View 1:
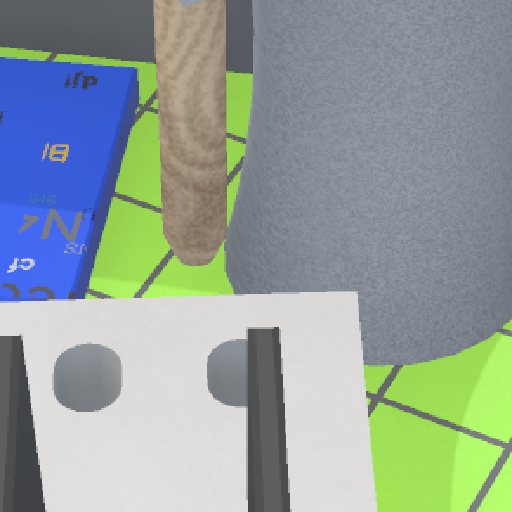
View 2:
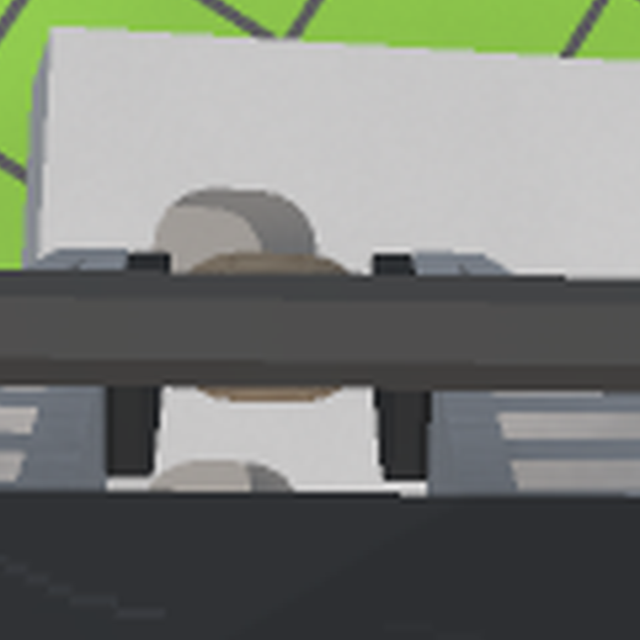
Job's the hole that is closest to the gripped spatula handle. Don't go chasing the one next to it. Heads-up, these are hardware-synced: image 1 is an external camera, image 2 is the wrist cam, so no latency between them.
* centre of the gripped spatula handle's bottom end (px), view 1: [195, 250]
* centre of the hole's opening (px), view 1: [241, 372]
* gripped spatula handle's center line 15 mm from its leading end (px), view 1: [192, 142]
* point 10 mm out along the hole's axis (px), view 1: [241, 317]
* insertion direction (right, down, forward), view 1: [0.04, 0.58, 0.81]
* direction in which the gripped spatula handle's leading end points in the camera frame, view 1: [0.03, 0.67, 0.74]
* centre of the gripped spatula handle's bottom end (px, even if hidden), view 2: [269, 326]
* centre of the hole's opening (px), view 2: [235, 250]
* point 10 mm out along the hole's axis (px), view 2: [250, 247]
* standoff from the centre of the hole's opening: 21.7 mm
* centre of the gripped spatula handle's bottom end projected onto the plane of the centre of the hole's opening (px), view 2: [233, 323]
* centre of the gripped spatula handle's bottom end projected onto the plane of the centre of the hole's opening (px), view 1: [199, 375]
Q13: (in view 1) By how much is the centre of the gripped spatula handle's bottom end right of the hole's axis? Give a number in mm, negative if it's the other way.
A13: -5.4
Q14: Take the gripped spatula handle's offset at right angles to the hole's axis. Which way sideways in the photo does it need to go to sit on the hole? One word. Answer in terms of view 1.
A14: right
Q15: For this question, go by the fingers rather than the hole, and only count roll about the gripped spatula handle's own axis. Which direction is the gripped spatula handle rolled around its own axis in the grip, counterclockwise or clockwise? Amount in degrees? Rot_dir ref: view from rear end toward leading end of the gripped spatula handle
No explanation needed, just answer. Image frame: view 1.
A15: 0°
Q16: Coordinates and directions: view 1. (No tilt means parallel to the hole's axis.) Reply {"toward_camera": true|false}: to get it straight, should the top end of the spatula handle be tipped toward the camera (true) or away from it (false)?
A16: {"toward_camera": true}
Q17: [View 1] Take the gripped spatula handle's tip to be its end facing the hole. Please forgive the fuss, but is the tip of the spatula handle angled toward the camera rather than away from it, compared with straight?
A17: Yes
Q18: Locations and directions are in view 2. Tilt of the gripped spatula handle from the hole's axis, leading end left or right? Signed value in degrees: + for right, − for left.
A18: 7
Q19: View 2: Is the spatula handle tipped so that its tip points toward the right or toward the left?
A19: Its tip points toward the right.
